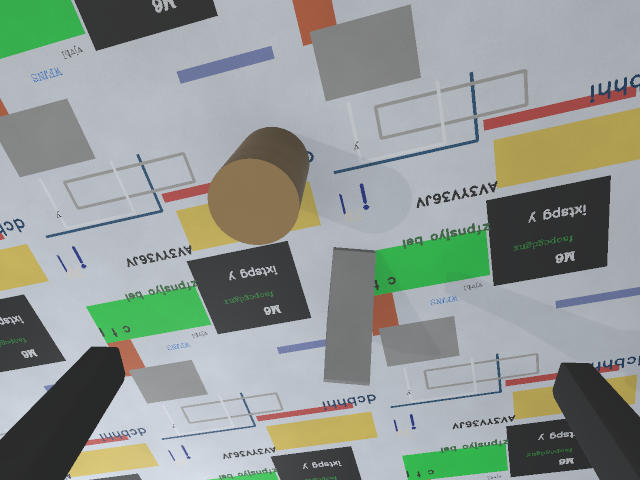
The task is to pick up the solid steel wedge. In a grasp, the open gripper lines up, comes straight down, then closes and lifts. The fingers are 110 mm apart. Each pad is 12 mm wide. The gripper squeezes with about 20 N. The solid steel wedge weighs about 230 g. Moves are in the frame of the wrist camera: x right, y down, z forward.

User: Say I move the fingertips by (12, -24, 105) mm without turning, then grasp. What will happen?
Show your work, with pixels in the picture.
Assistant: Open fingertips: (241, 255) and (465, 261)
Their height above the table: 19 mm
Way in: clear.
Between the pads: nothing. They close 14 mm short of it.
Answer: The fingers miss it, and close on air.

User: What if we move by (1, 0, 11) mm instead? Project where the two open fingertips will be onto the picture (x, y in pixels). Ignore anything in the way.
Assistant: (142, 350) and (537, 364)

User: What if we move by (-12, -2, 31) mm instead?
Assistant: (128, 329) and (467, 340)

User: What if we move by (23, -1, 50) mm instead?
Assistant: (245, 323) and (547, 332)
